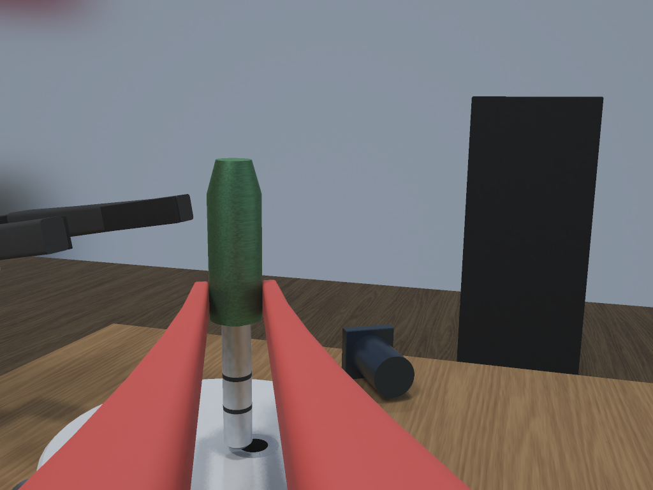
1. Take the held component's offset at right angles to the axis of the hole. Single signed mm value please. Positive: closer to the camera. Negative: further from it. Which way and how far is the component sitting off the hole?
3.7
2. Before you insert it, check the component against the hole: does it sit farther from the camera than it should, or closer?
Closer
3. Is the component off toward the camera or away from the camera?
toward the camera
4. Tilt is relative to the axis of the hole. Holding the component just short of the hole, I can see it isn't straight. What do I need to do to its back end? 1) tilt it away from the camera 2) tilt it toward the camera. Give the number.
1
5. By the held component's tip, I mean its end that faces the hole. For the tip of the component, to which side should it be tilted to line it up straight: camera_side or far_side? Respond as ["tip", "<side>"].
["tip", "camera_side"]
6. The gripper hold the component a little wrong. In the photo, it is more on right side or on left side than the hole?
Left side
